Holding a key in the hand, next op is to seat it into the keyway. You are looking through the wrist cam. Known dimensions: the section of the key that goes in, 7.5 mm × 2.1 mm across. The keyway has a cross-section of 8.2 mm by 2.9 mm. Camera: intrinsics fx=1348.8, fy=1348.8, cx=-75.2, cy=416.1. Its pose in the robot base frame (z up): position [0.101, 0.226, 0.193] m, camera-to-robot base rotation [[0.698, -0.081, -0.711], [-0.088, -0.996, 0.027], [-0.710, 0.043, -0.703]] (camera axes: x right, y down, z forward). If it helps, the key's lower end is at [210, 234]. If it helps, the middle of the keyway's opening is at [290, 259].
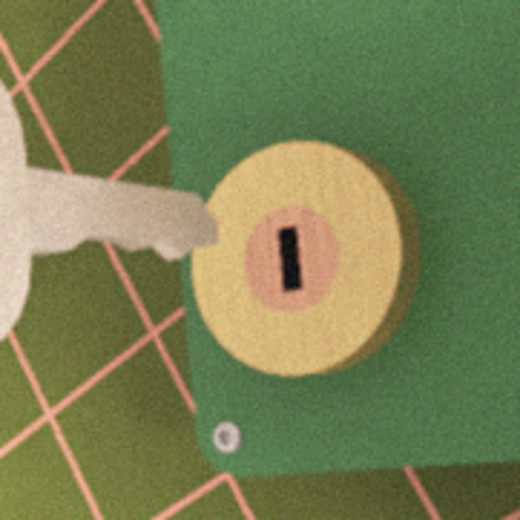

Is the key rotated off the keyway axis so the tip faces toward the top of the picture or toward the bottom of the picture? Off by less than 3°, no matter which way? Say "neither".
neither

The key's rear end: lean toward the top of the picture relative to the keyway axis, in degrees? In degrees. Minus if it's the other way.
1

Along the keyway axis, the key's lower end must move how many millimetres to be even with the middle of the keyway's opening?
34.1 mm

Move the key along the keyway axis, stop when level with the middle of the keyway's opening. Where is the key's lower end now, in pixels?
[368, 249]

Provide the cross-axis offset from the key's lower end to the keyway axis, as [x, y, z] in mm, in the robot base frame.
[-10.6, 0.6, 0.0]

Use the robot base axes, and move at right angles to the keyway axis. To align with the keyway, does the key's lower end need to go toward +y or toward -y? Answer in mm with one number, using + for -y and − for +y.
-0.6

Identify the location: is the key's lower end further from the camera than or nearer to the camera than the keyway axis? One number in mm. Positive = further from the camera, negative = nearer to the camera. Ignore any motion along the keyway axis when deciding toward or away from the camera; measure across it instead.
-10.4

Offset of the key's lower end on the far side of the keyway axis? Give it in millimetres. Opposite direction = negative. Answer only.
-10.4

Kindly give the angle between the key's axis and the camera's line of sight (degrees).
40

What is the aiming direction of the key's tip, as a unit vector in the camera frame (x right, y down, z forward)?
[0.78, 0.00, 0.63]

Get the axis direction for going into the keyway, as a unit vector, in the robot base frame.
[0.00, 0.00, -1.00]

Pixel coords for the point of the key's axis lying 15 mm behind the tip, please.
[109, 221]

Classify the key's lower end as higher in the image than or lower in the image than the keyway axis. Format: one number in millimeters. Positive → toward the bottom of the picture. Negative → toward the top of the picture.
-2.0

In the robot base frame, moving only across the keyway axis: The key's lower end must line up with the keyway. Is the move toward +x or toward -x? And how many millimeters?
10.6 mm -x

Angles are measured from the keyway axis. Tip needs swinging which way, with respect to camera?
Away from the camera.

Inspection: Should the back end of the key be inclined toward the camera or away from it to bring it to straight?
The back end should be inclined 6° toward the camera.

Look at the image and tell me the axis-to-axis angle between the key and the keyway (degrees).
6
